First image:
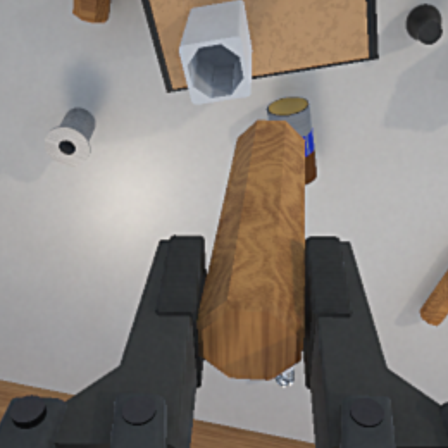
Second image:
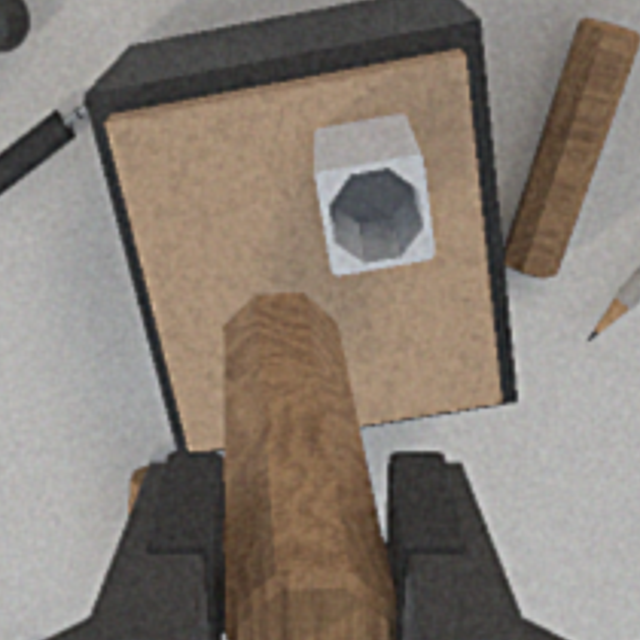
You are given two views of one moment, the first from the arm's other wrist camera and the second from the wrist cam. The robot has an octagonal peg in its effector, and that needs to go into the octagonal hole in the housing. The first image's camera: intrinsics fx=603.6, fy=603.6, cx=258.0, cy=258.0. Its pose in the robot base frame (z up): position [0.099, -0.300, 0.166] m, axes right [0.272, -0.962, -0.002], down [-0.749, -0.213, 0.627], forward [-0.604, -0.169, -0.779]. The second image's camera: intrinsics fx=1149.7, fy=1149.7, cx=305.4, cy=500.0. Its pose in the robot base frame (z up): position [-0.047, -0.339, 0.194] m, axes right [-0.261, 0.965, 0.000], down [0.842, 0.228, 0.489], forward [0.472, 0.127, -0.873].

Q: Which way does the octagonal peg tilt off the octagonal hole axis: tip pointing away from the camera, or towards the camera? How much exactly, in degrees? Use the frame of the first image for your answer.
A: 3 degrees away
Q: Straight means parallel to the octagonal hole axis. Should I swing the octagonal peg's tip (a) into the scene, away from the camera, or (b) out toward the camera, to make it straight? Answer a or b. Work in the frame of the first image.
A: b
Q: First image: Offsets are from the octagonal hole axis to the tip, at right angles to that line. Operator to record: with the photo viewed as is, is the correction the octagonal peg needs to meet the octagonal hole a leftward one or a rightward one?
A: Leftward
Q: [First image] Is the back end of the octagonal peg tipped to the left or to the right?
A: left
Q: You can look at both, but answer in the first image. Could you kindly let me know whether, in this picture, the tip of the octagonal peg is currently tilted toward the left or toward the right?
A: The tip is tilted toward the right.
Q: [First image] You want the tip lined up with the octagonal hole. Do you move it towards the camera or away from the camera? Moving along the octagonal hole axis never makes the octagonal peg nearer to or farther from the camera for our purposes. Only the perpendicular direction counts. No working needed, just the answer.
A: away
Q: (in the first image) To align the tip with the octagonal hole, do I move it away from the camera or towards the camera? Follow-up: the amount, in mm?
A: 5 mm away
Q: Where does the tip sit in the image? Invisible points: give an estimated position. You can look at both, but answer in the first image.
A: (270, 150)
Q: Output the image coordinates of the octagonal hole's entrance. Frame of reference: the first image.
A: (215, 71)
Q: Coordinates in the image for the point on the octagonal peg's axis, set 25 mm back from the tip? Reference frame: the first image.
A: (266, 195)
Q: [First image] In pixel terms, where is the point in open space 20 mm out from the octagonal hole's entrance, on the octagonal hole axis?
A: (212, 94)
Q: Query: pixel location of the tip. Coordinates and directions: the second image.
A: (280, 343)
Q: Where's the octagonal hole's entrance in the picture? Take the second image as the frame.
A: (376, 216)
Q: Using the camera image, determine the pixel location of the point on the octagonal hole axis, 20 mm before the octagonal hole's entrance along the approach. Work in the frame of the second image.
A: (381, 244)
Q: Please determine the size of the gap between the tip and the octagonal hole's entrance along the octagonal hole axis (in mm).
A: 64
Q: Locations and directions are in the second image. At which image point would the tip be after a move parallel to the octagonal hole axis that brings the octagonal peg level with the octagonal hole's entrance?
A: (286, 232)
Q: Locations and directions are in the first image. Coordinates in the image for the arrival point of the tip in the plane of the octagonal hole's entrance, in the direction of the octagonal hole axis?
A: (268, 63)
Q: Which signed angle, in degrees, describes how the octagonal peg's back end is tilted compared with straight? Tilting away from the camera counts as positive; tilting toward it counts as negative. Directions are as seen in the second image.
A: +3°
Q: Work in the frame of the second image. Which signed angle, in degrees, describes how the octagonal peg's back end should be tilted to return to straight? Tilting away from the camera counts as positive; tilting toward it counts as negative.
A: -3°
